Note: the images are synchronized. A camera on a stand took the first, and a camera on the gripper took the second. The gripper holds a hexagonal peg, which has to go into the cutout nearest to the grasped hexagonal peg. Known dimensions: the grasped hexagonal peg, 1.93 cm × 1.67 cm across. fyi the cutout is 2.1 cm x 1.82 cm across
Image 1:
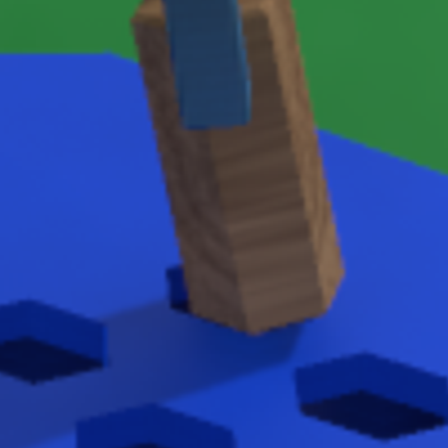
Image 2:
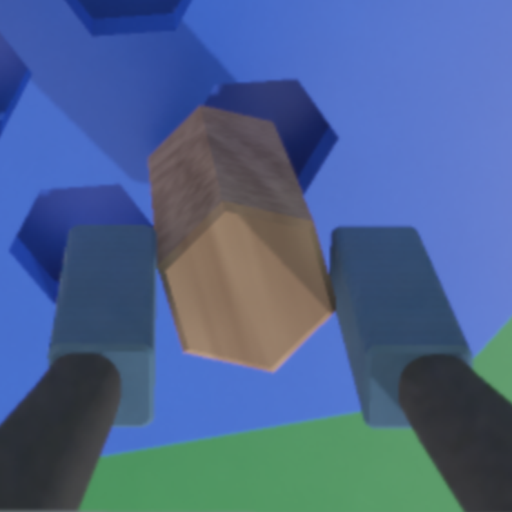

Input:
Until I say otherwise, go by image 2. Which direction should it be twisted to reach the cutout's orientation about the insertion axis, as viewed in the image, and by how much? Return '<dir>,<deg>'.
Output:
counterclockwise,18
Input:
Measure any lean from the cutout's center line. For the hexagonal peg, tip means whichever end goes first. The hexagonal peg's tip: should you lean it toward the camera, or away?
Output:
toward
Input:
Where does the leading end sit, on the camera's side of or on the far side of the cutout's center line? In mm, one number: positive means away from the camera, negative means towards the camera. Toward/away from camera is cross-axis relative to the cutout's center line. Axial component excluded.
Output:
2.2
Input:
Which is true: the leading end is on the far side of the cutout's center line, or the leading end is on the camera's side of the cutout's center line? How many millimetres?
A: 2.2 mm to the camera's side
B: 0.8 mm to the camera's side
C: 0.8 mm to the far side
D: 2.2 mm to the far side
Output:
D
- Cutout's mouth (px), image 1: [242, 292]
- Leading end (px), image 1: [269, 299]
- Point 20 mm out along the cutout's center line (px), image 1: [253, 146]
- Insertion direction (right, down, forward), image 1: [0.00, 0.94, 0.34]
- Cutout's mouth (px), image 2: [258, 143]
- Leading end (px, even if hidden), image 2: [220, 173]
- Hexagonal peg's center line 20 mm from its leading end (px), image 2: [232, 222]
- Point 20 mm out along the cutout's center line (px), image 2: [275, 227]
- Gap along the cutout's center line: 2.1 mm
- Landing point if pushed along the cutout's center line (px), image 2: [218, 164]
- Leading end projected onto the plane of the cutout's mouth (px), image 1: [268, 314]
